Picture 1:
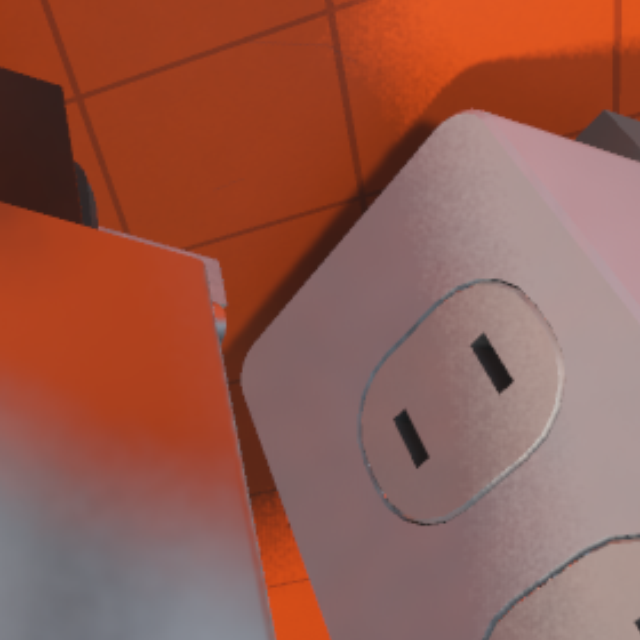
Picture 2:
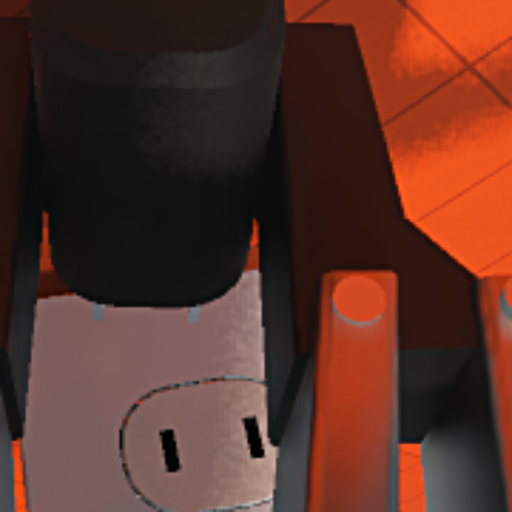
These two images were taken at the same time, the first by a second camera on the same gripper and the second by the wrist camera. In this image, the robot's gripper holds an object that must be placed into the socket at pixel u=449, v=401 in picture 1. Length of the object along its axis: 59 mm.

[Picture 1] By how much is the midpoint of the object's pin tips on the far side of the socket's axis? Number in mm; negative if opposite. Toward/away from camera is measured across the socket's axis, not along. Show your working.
Picture 1: tip at (189, 317), socket at (449, 401)
Picture 2: tip at (146, 303), socket at (212, 444)
Let g be the gap along the axis, d the offset away from picture 1's camera, and s the offset downward in picture 1
s ≈ -1.6 mm
In picture 1 it looks 27.3 mm out along the axis: 0.75 g + 0.66 d + 0.01 s = 27.3
In picture 2 it looks -12.4 mm across the axis (right is positive): -0.86 d - 0.51 s = -12.4
Solving: g = 22.9 mm, d = 15.4 mm
=> +15.4
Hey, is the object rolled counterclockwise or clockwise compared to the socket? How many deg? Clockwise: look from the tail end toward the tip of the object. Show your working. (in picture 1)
Across its tip, its midline runs from (186, 295) to (193, 339)
Matched to the socket, that would run from (183, 298) to (196, 336)
So it's rolled about 10° clockwise
=> clockwise, 10°
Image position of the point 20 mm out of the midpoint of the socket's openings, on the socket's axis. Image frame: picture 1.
(285, 358)
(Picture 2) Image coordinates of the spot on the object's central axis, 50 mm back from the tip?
(156, 47)
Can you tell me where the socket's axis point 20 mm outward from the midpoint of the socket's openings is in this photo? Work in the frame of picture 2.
(223, 386)
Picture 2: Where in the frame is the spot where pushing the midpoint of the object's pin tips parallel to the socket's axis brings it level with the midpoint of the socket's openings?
(143, 376)
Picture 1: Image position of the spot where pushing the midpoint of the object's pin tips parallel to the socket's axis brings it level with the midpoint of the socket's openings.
(358, 362)
